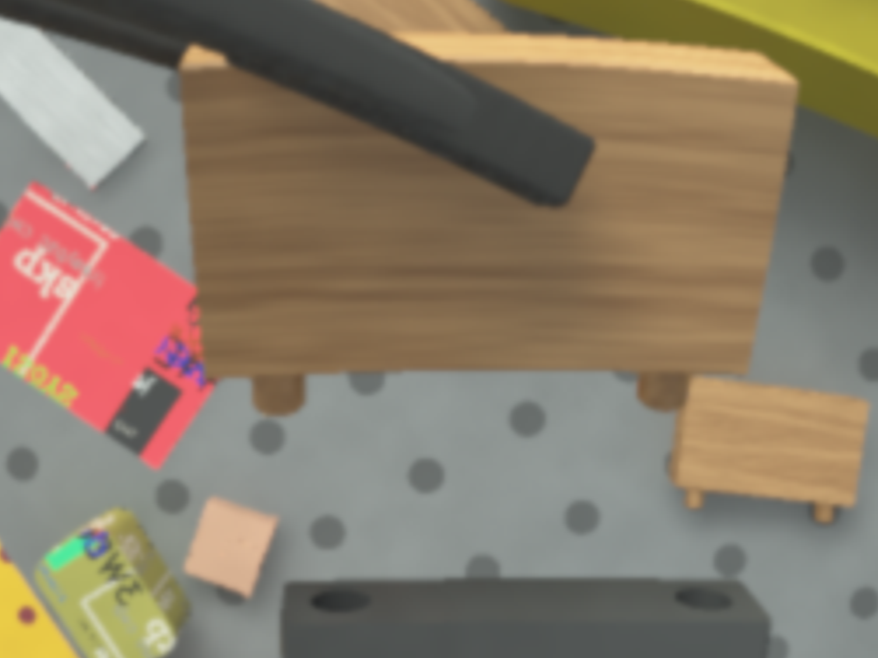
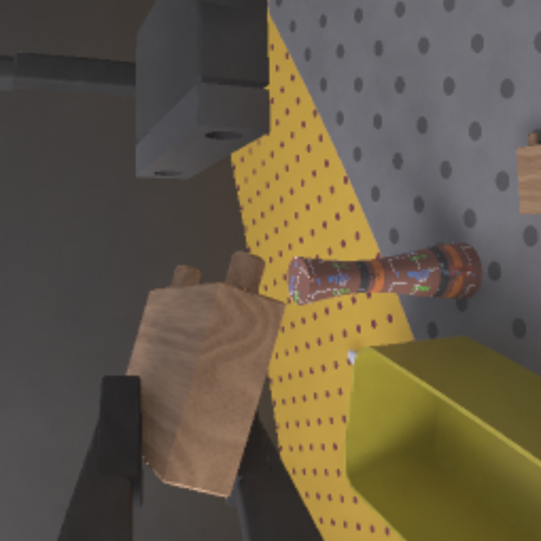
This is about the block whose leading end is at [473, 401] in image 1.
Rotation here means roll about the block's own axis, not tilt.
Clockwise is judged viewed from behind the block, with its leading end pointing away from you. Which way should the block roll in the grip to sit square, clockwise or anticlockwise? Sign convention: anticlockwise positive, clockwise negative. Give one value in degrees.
10
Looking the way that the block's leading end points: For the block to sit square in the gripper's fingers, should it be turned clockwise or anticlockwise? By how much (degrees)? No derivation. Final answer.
anticlockwise, 10°
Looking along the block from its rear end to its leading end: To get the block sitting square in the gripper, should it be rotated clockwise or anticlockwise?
anticlockwise
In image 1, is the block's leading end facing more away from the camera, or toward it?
away
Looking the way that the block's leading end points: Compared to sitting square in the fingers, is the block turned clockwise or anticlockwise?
clockwise
